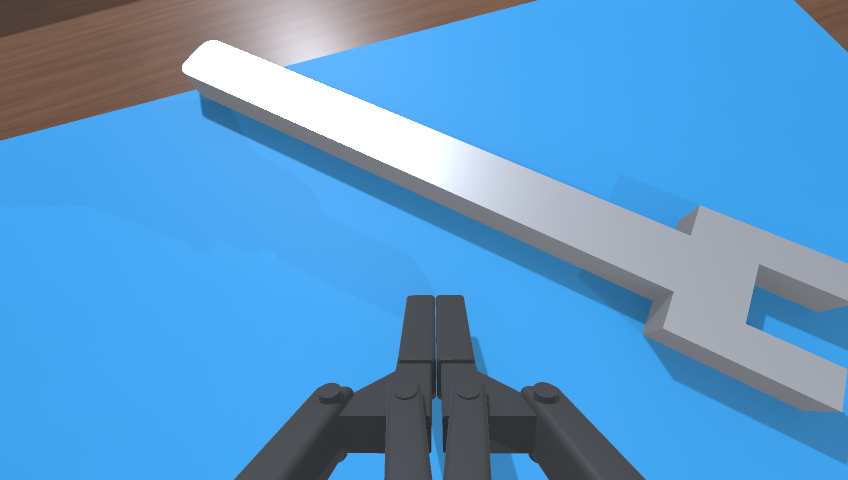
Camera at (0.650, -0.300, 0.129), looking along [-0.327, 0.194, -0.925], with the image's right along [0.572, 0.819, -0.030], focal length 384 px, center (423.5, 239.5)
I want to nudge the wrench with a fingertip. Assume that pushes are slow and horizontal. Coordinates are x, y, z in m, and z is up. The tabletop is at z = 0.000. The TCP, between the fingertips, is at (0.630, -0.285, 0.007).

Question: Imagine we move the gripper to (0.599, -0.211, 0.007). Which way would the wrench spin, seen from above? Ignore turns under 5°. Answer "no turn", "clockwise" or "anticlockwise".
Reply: anticlockwise
